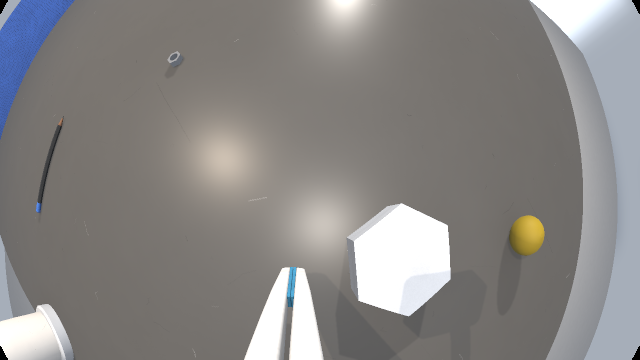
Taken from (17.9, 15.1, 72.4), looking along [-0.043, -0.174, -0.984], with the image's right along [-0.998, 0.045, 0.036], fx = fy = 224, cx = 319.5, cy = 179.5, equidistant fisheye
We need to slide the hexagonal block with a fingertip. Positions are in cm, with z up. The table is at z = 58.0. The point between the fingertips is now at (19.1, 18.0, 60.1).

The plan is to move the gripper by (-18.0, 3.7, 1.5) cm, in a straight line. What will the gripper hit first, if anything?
The hexagonal block

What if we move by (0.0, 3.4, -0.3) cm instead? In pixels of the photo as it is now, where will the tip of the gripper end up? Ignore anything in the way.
(297, 324)

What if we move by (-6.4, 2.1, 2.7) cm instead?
(426, 310)
